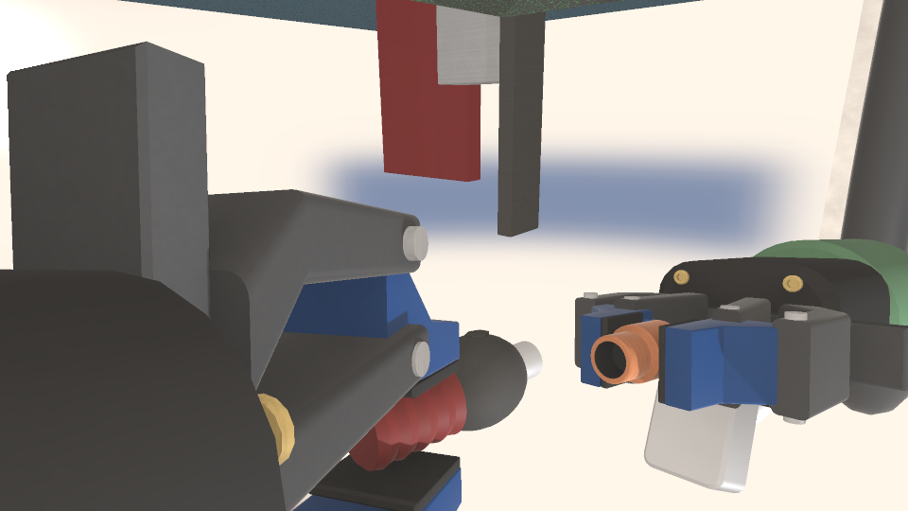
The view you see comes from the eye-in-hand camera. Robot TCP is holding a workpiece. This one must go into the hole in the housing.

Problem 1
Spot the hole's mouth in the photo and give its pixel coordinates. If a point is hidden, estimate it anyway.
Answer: [609, 359]

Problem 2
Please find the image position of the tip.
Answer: [529, 358]

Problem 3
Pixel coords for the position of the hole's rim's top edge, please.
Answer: [604, 341]

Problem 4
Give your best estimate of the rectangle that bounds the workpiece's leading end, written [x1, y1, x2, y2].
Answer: [516, 340, 543, 376]

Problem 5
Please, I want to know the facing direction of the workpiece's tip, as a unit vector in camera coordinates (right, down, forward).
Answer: [0.77, -0.16, 0.62]

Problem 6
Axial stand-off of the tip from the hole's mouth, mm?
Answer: 26.5 mm

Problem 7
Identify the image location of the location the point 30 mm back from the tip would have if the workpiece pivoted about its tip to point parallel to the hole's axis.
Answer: [411, 383]

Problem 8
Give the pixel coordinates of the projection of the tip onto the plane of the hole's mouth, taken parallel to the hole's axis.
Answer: [604, 342]

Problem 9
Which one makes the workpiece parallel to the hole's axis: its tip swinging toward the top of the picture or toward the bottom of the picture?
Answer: Down

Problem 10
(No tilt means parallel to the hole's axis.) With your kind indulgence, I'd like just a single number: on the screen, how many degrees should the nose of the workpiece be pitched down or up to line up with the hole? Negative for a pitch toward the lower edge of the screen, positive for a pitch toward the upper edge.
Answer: -7.3°

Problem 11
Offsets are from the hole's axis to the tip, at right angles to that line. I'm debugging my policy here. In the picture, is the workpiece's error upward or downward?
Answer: Upward

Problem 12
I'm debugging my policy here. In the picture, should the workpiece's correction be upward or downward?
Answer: Downward

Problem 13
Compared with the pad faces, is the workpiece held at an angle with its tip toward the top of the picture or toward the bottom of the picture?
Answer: Up
